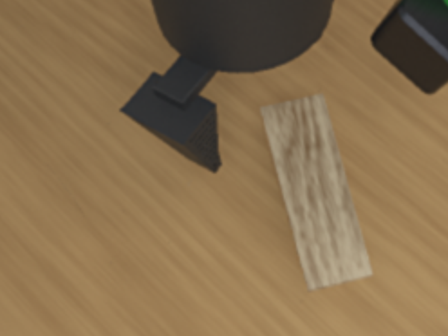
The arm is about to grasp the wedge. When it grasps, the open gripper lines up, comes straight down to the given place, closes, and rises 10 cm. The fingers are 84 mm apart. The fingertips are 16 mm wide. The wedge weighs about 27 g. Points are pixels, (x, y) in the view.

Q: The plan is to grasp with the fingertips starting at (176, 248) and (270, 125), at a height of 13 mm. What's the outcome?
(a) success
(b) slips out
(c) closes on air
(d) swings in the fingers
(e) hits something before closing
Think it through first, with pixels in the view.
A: Way in: a finger hits the wedge at (266, 110).
Answer: e
